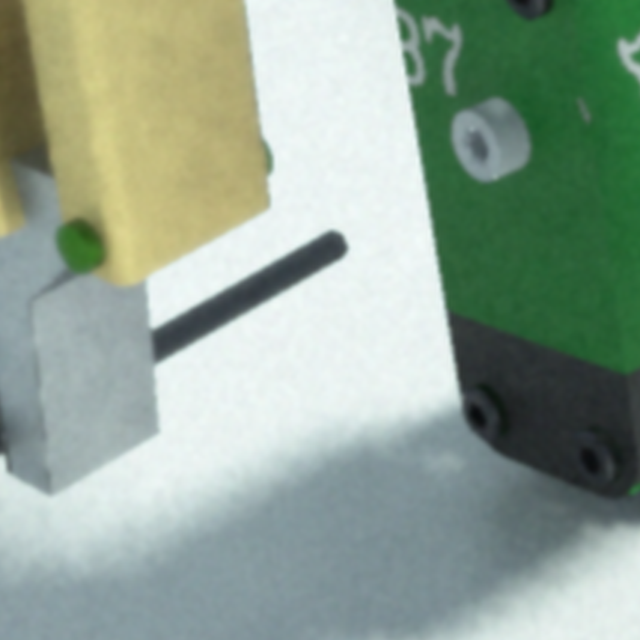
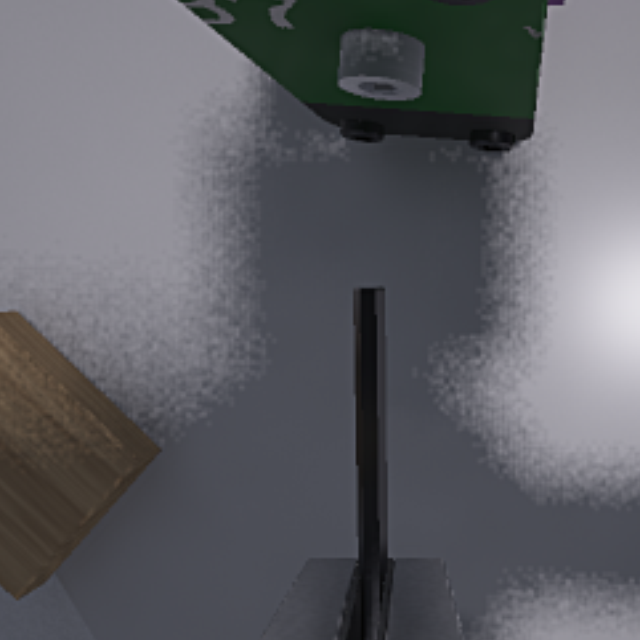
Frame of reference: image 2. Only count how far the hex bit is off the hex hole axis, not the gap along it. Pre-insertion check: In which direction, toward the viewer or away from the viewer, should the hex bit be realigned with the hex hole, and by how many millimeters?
Toward the viewer, 3.7 mm
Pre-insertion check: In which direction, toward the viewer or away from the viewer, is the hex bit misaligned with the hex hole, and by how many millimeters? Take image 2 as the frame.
Away from the viewer, 3.7 mm
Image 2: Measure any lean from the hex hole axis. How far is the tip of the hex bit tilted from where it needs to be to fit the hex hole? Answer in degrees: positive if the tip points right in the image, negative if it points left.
-6°
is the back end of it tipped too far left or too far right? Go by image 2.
right
